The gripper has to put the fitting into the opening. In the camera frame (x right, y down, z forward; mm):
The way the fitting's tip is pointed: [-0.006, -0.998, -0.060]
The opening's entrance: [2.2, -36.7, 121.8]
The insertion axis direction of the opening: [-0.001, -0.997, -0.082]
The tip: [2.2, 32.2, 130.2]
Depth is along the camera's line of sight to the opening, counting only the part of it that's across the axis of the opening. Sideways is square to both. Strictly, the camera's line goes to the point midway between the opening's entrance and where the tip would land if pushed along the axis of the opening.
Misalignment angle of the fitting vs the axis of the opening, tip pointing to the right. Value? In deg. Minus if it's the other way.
0

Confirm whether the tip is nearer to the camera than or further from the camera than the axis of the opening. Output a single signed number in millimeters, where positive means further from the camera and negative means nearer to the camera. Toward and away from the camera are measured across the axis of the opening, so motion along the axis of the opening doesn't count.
2.7

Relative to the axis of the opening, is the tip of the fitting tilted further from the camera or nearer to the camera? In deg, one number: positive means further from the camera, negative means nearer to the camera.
1
